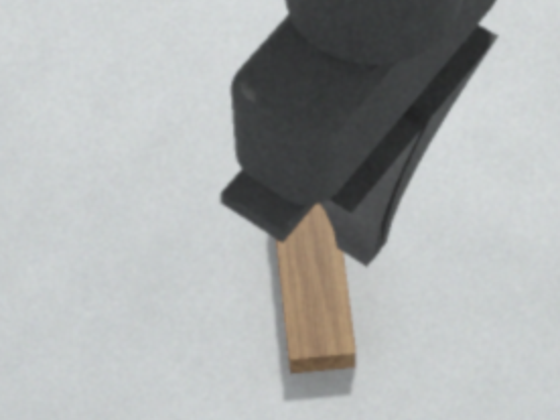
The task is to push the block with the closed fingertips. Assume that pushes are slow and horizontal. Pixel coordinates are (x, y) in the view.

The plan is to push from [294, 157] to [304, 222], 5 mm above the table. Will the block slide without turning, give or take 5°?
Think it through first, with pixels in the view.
In the view, it goes mostly down.
The center of mass is at [313, 283].
The push's line passes through the center of mass.
Pushing down, through the center of mass, slides it with almost no turn.
Answer: Yes
